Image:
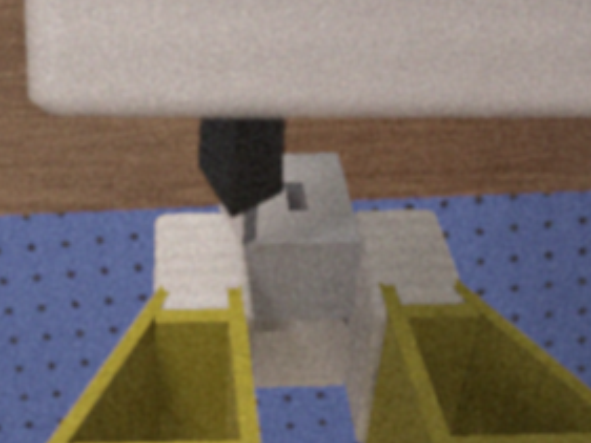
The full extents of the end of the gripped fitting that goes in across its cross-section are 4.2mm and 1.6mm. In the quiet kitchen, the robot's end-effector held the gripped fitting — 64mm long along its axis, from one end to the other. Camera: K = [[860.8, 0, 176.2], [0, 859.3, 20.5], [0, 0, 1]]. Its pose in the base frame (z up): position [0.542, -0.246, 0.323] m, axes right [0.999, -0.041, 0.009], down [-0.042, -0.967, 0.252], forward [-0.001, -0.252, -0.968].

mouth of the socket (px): (295, 195)
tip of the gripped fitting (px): (237, 225)
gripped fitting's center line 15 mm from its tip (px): (240, 149)
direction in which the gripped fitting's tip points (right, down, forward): [0.04, 0.61, 0.79]
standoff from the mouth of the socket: 3.3 mm
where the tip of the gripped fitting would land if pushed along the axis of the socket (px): (237, 250)

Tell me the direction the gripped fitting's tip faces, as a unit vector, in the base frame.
[0.01, -0.79, -0.61]

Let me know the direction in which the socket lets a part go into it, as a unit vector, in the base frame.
[-0.02, -0.96, -0.27]

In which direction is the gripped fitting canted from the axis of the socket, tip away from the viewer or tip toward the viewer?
away

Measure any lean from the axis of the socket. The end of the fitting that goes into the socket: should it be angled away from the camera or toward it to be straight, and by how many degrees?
Toward the camera, 22°

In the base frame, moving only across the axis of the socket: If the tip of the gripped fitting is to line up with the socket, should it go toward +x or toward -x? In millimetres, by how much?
+x, 6.9 mm

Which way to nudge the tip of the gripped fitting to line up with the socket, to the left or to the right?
right

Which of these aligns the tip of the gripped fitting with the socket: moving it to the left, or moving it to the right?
right

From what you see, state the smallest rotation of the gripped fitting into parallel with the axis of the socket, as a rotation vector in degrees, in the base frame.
[-22, 1, -2]

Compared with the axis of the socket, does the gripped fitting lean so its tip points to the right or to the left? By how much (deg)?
left, 1°

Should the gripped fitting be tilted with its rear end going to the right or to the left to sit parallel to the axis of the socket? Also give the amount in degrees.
left, 1°

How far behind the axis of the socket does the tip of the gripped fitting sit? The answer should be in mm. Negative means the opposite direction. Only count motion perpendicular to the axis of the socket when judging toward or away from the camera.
-8.7

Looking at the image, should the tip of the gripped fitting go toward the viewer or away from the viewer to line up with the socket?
away

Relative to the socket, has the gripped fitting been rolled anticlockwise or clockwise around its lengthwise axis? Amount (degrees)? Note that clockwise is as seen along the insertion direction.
anticlockwise, 27°

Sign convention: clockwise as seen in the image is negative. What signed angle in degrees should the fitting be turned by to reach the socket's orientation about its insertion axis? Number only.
-27
